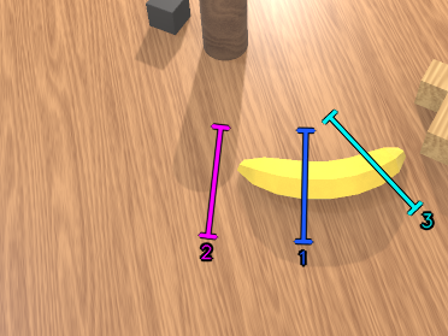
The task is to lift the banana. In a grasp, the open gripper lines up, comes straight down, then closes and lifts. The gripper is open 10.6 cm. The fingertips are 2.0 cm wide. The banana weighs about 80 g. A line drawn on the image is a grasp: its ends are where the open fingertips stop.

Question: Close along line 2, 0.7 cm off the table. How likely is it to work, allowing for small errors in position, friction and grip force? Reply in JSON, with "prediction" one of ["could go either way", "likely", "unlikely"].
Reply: {"prediction": "unlikely"}
